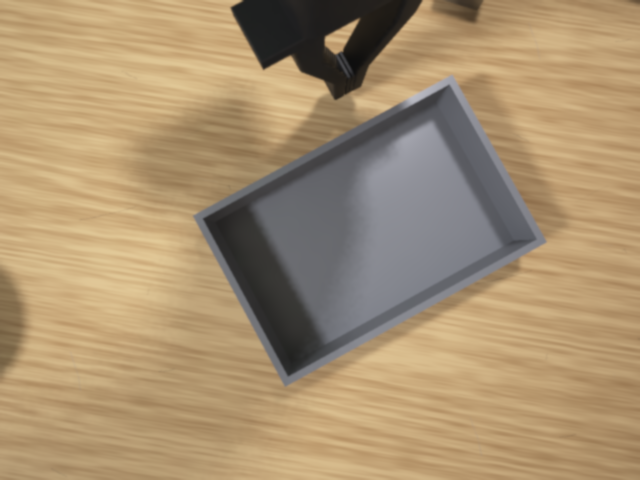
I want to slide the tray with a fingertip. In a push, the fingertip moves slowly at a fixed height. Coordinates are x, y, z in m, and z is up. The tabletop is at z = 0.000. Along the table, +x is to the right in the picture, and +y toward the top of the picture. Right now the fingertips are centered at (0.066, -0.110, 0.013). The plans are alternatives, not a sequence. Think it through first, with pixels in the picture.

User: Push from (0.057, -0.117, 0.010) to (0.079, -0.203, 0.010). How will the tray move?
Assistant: Center of mass: (365, 230)
Path: (325, 95) to (364, 239)
Looking along the push, its line passes 0.002 m right of the center of mass.
That leaves almost no lever to turn it.
Answer: It slides along with almost no turn.

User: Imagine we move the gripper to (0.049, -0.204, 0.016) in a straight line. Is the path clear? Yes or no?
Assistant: Path of the gripper's tip: (342, 82) to (312, 242)
Height above the table: 0.013 m to 0.016 m
After 0.030 m, a finger hits the tray at (326, 143).
Answer: No

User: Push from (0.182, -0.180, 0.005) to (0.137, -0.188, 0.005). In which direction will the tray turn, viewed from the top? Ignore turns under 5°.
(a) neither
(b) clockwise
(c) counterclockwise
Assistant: Center of mass: (365, 230)
Path: (533, 202) to (459, 215)
Looking along the push, its line passes 0.001 m left of the center of mass.
That leaves almost no lever to turn it.
Answer: a

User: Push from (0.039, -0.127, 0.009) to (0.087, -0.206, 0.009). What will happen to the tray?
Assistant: Center of mass: (365, 230)
Path: (296, 112) to (377, 246)
Looking along the push, its line passes 0.001 m left of the center of mass.
That leaves almost no lever to turn it.
Answer: It slides along with almost no turn.

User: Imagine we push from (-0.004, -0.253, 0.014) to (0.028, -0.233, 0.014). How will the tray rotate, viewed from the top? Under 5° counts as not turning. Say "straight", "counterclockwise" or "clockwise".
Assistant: Center of mass: (365, 230)
Path: (220, 327) to (276, 292)
Looking along the push, its line passes 0.002 m right of the center of mass.
That leaves almost no lever to turn it.
Answer: straight
